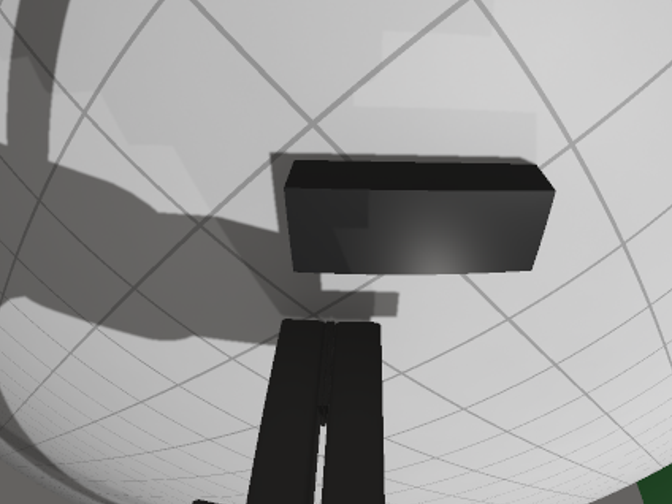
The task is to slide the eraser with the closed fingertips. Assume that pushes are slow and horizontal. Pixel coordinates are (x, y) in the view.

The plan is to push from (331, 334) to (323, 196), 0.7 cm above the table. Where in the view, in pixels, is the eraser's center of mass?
(418, 219)

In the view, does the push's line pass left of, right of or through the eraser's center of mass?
Left of it

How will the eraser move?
It slides, and turns clockwise by about 40° (seen from above).
